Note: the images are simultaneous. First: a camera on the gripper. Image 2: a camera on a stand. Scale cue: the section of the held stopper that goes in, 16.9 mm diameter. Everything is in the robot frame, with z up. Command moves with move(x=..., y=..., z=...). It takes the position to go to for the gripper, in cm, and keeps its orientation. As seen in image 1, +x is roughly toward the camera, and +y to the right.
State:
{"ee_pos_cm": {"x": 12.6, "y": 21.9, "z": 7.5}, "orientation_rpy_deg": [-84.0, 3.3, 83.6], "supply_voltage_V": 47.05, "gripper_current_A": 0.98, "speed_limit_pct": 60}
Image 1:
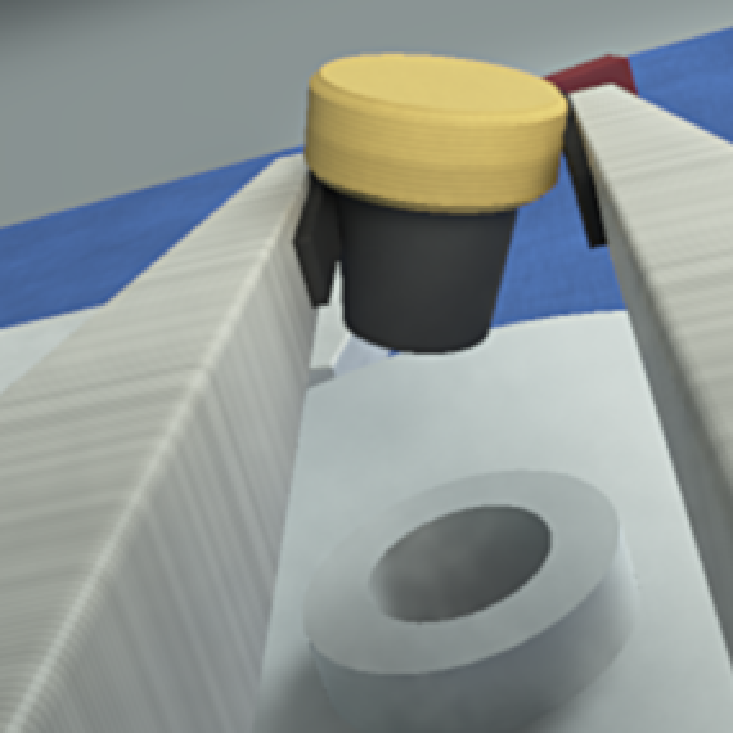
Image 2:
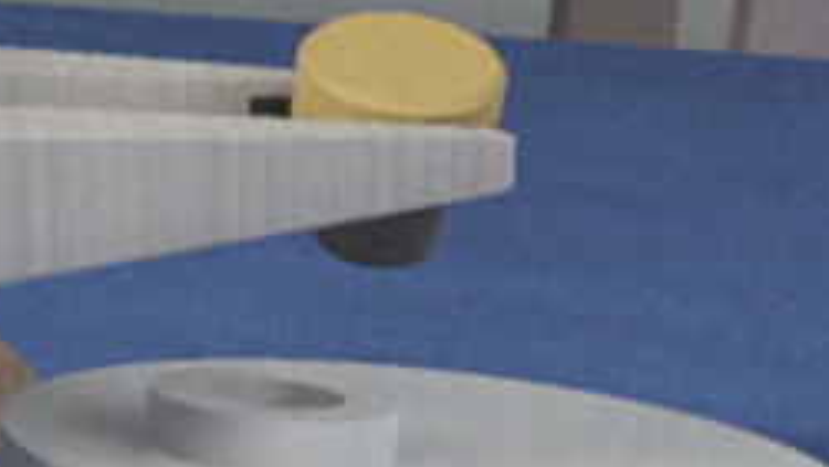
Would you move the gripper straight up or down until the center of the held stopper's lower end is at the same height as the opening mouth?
move(x=12.6, y=21.9, z=5.5)
